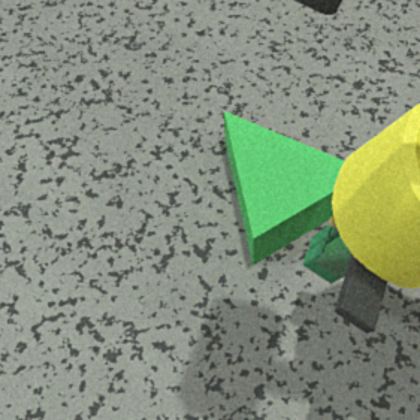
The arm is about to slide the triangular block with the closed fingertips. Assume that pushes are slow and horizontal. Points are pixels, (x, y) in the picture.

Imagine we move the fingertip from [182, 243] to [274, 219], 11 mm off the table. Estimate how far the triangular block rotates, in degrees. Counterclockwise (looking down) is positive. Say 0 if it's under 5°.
36

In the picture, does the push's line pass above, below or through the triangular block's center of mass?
Below it

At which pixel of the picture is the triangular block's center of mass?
[280, 184]
